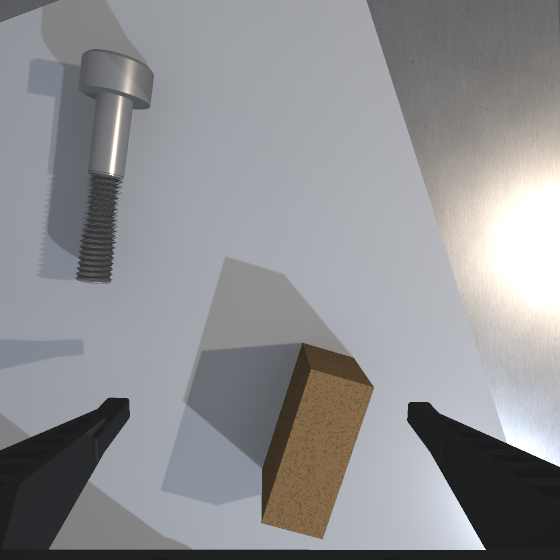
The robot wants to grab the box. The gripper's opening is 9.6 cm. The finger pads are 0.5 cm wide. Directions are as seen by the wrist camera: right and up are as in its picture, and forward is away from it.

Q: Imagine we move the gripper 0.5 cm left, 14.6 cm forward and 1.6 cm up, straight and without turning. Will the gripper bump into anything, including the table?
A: Yes.

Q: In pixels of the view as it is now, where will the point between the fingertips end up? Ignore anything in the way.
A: [268, 321]

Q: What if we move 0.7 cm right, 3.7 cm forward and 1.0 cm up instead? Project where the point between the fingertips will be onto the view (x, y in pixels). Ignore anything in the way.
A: [288, 361]

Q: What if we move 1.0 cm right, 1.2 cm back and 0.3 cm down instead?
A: [300, 429]

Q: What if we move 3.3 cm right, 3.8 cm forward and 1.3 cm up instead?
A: [347, 354]
